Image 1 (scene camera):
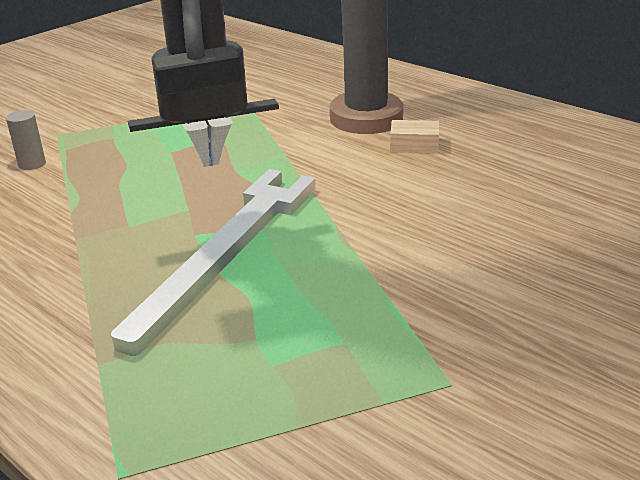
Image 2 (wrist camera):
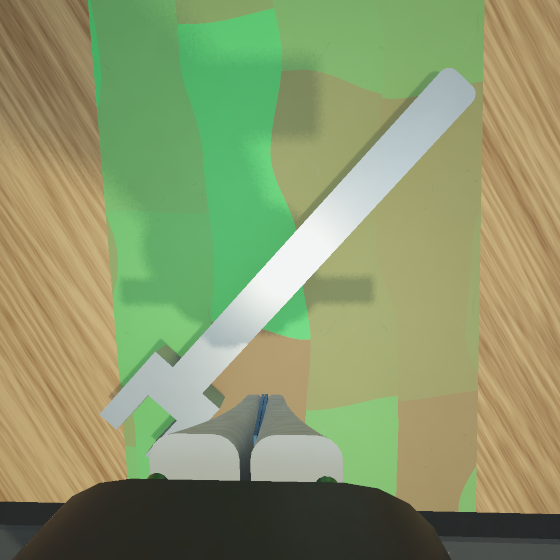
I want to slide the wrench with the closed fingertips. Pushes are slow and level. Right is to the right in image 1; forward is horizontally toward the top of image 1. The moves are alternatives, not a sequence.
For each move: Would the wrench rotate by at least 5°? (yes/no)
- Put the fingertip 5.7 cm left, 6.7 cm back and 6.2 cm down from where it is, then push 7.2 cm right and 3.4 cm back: yes
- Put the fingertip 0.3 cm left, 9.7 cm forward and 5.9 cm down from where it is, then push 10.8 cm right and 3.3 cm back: yes
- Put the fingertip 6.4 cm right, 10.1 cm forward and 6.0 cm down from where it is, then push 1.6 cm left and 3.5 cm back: no
